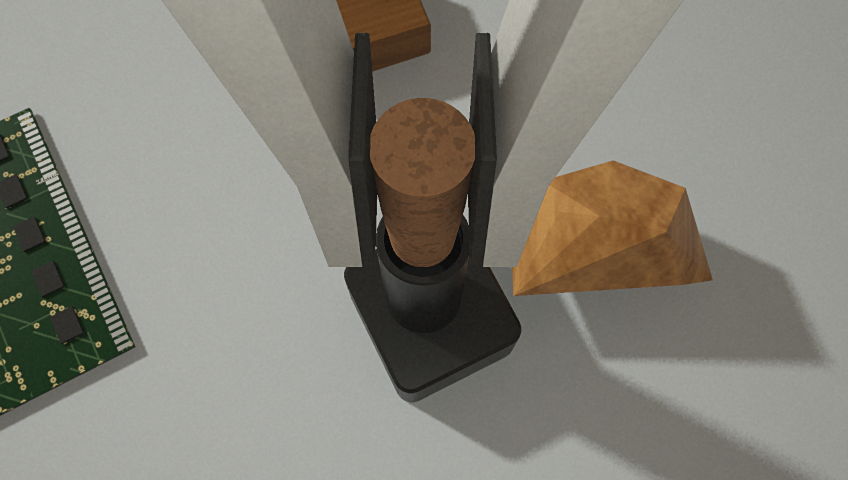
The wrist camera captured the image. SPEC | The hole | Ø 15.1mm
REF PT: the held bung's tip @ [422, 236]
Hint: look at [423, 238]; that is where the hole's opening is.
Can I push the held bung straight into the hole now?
Yes. It's lined up and straight, so slide it straight in.
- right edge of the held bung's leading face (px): [455, 235]
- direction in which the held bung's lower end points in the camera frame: [0.00, 0.31, 0.95]
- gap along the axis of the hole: 1.6 mm
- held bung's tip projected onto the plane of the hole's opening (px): [422, 238]
